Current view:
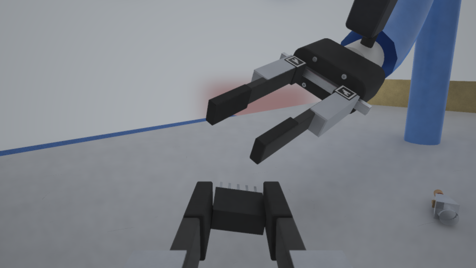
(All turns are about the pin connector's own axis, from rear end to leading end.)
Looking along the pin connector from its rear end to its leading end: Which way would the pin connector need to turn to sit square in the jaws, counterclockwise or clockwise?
Counterclockwise
